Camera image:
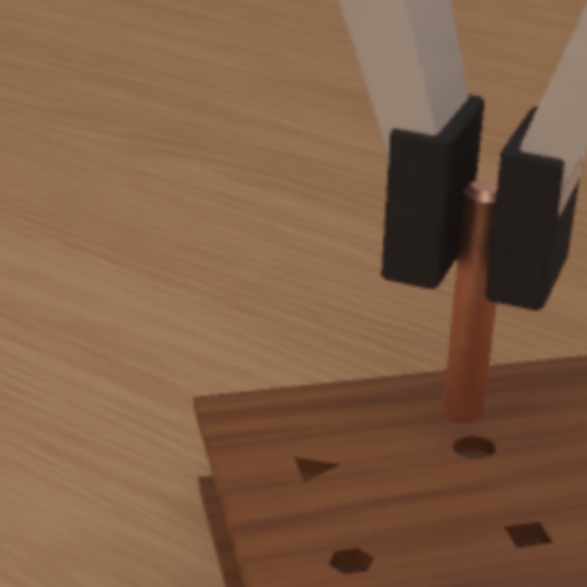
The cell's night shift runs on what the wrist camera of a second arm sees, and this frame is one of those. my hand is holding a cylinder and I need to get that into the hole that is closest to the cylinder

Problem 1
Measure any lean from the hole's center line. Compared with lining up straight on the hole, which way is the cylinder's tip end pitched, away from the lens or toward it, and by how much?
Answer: Away from the lens, 2°
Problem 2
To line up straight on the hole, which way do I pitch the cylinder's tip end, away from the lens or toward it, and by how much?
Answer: Toward the lens, 2°
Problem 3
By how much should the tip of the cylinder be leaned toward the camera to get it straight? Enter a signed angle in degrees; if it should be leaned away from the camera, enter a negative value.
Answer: 2°
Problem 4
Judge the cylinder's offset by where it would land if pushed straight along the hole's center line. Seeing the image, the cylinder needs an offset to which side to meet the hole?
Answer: The right
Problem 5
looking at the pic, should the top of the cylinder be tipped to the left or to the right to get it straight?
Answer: left
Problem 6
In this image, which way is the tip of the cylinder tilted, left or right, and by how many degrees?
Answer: Left, 3 degrees
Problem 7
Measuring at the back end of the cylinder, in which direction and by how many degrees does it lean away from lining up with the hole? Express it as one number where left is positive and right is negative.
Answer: -3°
